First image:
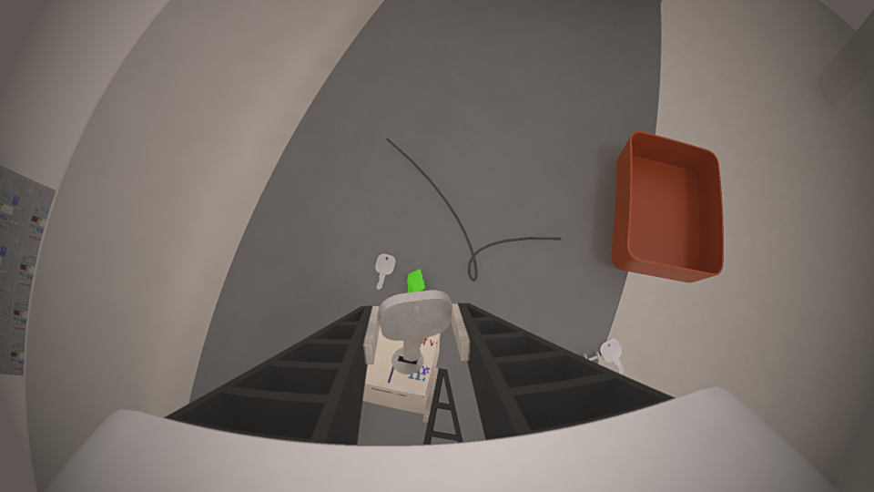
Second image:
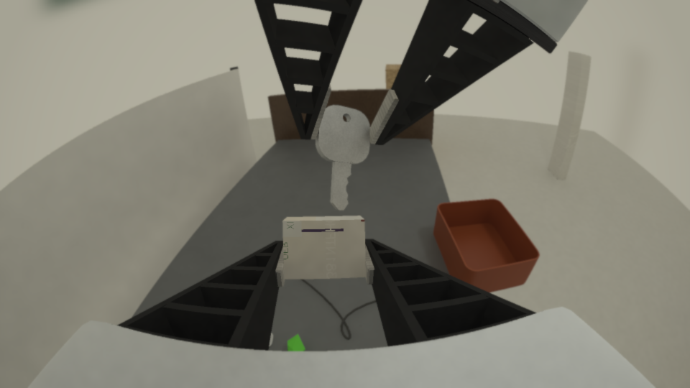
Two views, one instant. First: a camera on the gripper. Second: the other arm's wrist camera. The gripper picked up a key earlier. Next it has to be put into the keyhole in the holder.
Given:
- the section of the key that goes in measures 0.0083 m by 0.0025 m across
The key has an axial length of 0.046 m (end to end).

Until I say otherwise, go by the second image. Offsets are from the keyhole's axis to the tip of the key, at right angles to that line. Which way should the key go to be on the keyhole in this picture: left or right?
left
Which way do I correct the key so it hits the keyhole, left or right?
left
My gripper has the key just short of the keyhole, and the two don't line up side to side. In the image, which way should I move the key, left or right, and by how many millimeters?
Left, 2 mm
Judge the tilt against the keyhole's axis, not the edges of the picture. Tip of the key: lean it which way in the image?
Right
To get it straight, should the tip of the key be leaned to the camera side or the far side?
Lean it 3° to the camera side.
